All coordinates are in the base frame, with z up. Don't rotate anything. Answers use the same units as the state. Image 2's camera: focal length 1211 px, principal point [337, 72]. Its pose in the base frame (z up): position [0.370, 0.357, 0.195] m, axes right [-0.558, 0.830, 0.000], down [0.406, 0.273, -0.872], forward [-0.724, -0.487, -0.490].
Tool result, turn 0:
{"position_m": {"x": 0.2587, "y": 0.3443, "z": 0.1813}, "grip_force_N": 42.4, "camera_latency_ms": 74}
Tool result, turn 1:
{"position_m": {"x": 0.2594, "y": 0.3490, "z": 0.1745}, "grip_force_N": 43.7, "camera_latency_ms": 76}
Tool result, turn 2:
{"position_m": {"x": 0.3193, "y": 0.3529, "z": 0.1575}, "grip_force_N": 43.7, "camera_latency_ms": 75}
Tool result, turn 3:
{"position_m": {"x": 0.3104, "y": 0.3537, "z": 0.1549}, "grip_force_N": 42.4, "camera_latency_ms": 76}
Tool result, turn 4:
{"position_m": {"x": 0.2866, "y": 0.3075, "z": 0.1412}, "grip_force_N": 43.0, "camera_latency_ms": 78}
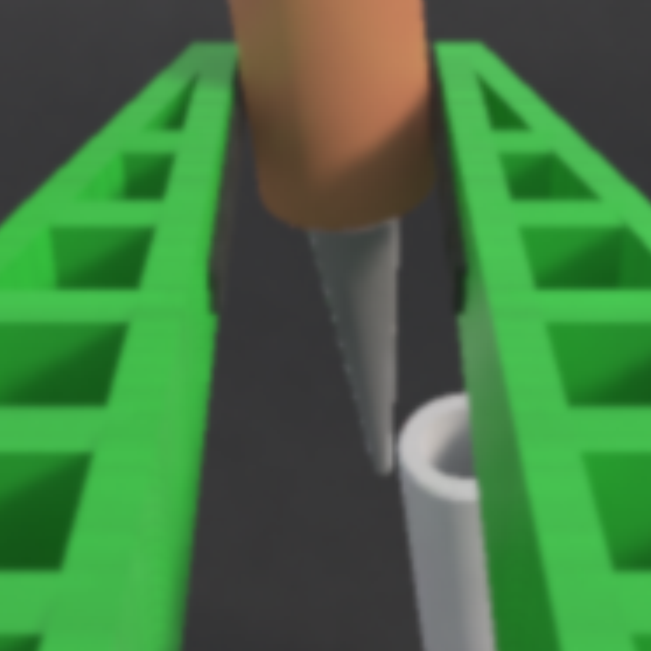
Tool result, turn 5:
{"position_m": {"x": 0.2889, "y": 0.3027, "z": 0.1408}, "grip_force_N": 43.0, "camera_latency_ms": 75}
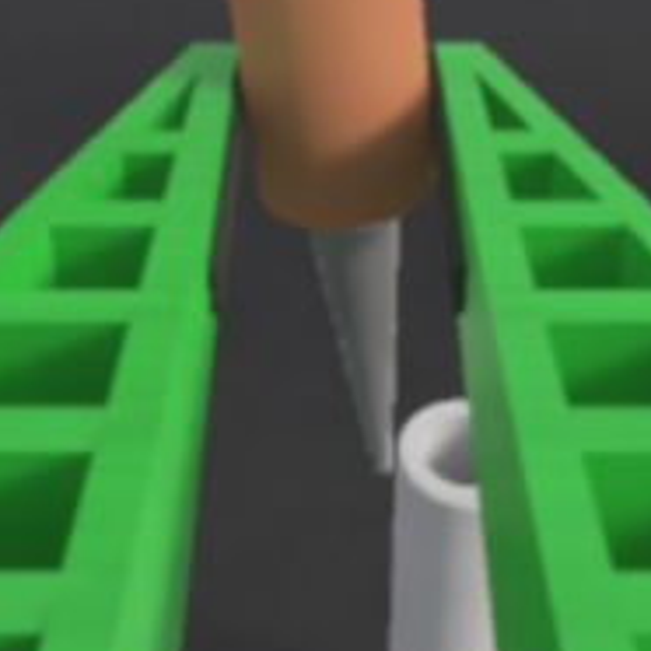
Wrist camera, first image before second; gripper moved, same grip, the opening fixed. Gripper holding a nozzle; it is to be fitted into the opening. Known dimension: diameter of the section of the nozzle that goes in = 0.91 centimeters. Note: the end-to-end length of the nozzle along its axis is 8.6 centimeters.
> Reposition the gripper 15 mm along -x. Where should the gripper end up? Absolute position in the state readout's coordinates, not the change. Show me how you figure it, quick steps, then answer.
Now at {"x": 0.2889, "y": 0.3027, "z": 0.1408}
Move by {"x": -0.0150, "y": 0.0000, "z": 0.0000}
x: 0.2889 - 0.0150 = 0.2739
y: 0.3027 + 0.0000 = 0.3027
z: 0.1408 + 0.0000 = 0.1408
So: {"x": 0.2739, "y": 0.3027, "z": 0.1408}

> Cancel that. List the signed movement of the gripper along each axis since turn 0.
{"x": 0.0302, "y": -0.0416, "z": -0.0405}

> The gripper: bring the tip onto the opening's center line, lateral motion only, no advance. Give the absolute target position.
{"x": 0.2815, "y": 0.3088, "z": 0.1408}
